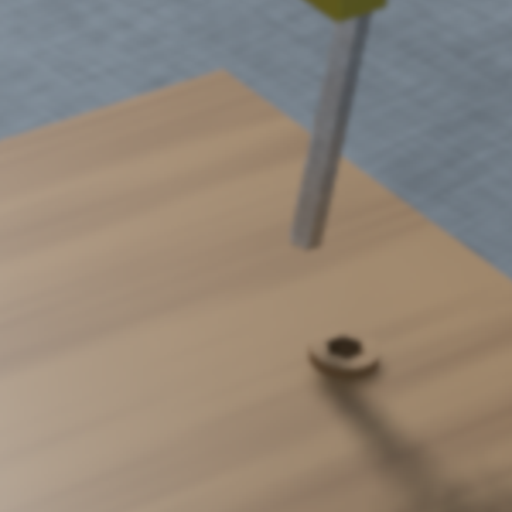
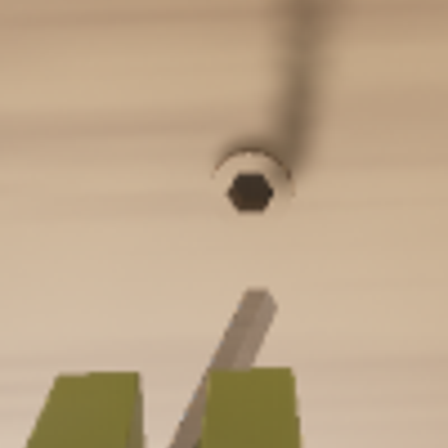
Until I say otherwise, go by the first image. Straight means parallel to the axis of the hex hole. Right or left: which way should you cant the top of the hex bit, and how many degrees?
Left, 5 degrees
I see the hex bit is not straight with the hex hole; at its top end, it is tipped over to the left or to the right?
It is tipped to the right.
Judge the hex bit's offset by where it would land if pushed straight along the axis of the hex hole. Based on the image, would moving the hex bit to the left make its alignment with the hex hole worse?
Yes
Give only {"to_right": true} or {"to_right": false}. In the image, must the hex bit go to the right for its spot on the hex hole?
{"to_right": true}
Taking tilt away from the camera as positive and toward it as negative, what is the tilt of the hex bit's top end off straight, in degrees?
+3°
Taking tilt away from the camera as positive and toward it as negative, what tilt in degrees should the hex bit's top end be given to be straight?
-3°
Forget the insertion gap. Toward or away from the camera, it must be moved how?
Toward the camera
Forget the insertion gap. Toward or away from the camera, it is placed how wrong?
Too far away from the camera
